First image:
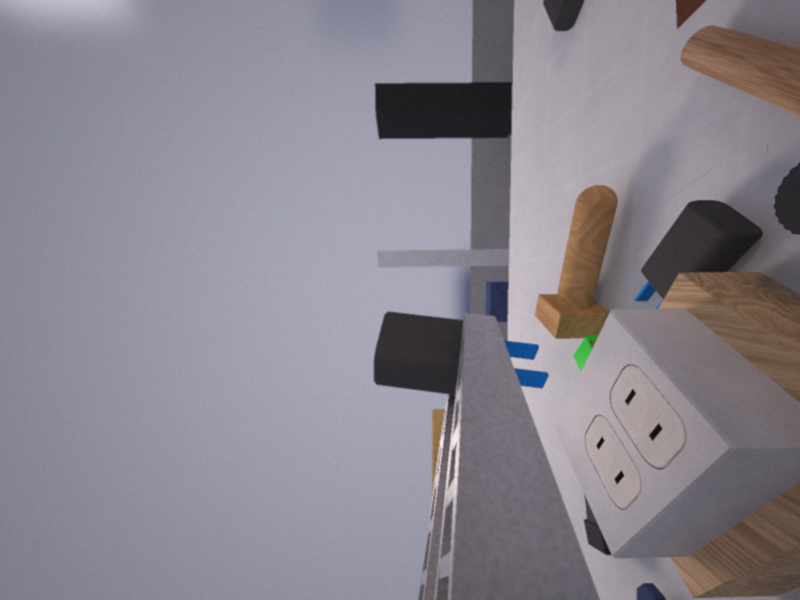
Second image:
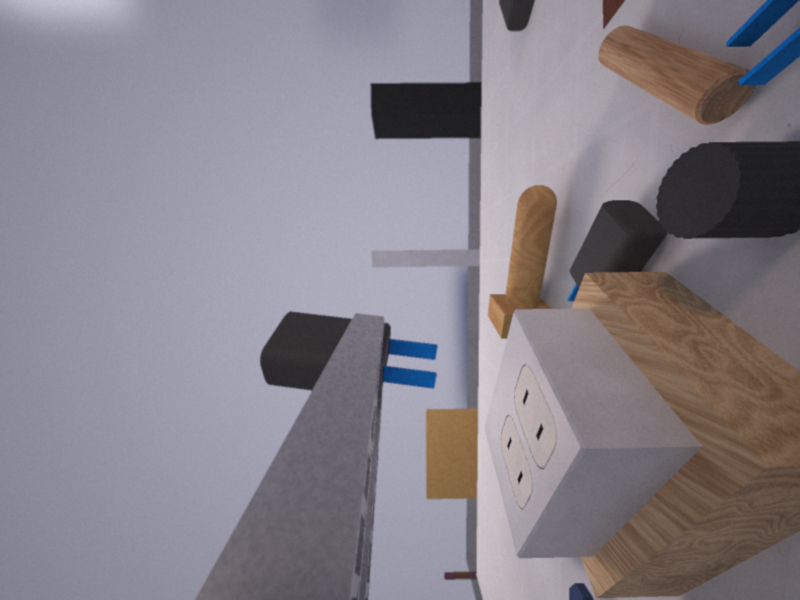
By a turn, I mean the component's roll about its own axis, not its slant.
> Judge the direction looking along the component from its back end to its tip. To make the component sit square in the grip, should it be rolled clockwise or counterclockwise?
clockwise
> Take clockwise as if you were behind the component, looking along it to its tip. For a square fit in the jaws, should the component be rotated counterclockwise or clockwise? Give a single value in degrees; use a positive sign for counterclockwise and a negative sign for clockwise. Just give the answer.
-12
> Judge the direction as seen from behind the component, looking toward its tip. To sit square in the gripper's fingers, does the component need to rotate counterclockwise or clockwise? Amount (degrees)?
12° clockwise
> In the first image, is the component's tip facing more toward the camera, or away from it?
away
